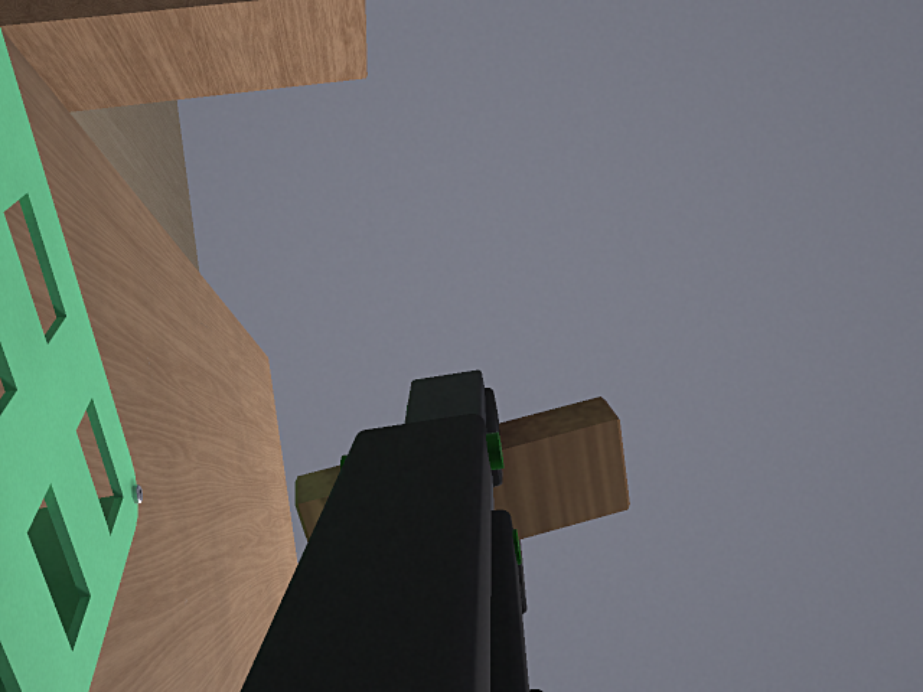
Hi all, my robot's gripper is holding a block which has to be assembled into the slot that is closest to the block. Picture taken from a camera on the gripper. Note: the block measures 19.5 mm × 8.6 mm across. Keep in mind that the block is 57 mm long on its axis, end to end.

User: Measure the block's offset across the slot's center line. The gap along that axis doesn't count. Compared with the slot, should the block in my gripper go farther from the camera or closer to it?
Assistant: It should go farther from the camera.

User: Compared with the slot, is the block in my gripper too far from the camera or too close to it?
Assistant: It's too close to the camera.

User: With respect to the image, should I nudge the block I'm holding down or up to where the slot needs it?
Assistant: up

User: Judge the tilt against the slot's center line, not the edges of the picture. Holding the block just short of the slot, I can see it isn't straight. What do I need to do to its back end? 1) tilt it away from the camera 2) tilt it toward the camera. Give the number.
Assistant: 1

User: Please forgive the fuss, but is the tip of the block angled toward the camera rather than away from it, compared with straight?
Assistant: No

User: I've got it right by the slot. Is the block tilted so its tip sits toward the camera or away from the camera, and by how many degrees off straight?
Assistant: Tip away from the camera, 3°

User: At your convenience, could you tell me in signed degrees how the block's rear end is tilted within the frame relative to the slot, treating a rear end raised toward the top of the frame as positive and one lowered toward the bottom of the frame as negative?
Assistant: +5°

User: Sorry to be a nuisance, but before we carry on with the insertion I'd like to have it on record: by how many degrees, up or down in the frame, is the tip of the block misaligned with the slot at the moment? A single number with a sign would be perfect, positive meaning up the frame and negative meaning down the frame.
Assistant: -5°
